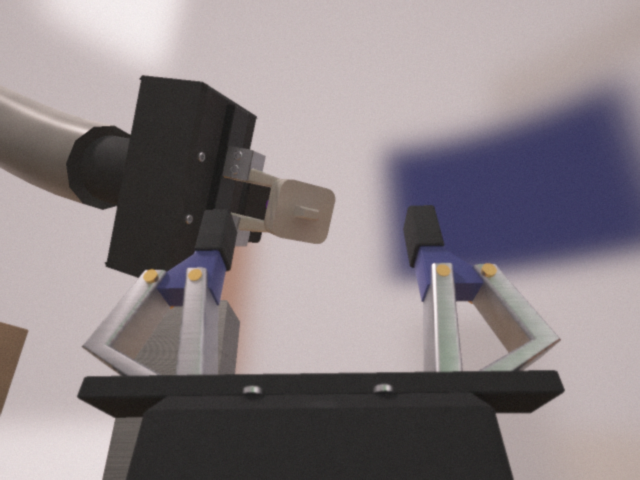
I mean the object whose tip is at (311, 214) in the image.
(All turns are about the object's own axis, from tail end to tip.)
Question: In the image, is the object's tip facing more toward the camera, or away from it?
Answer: toward
